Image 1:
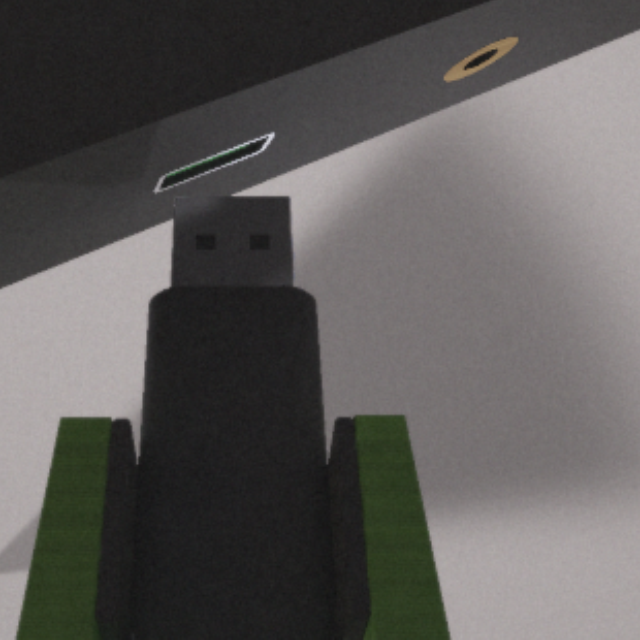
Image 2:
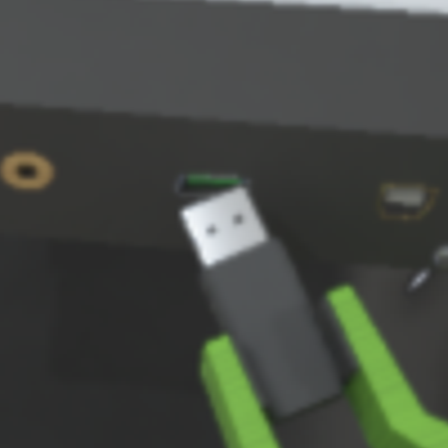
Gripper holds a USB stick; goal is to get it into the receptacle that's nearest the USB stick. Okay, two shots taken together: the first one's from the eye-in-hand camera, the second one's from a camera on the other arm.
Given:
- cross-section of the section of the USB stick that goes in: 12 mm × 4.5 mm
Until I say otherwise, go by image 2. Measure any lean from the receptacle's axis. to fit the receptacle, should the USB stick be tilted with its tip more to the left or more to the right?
right

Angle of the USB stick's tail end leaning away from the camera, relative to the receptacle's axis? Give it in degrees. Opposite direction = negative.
+21.4

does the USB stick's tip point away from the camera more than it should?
no

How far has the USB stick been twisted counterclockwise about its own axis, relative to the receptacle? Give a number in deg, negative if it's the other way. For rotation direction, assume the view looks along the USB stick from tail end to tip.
+8.5

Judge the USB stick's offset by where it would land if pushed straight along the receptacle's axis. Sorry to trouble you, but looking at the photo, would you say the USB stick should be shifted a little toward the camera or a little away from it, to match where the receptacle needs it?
away
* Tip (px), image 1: (232, 207)
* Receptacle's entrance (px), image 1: (214, 162)
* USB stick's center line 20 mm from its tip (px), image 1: (232, 392)
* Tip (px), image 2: (212, 202)
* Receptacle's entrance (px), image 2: (212, 186)
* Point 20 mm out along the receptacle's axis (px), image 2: (208, 270)
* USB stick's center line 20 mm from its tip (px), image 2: (255, 296)
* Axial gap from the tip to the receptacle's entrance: 4.9 mm
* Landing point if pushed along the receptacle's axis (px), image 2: (213, 182)
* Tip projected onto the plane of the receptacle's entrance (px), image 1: (213, 166)
